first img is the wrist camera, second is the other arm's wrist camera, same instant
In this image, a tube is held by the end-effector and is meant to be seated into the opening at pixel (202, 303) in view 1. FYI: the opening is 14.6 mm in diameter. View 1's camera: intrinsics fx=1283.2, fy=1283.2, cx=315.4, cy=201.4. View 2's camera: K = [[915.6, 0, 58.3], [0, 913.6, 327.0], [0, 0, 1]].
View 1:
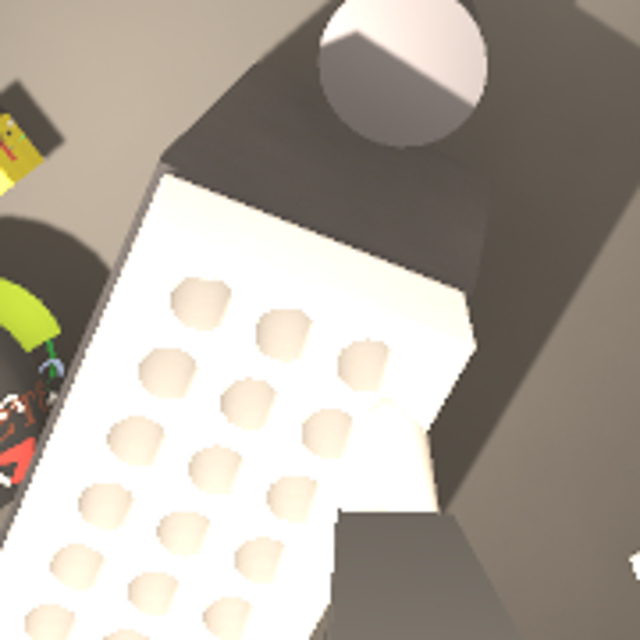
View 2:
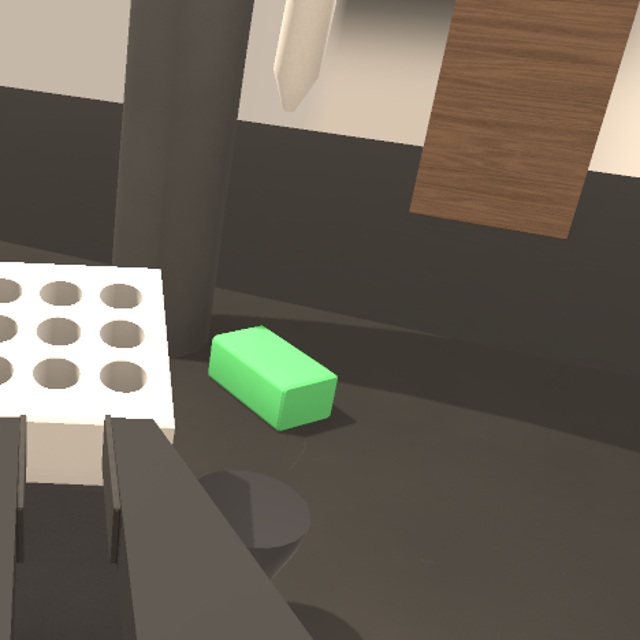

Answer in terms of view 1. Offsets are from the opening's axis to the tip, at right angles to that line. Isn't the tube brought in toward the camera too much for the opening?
Yes

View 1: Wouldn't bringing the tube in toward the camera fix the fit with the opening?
No

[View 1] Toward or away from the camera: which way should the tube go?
Away from the camera

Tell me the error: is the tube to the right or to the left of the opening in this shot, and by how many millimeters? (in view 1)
To the right, 35 millimeters
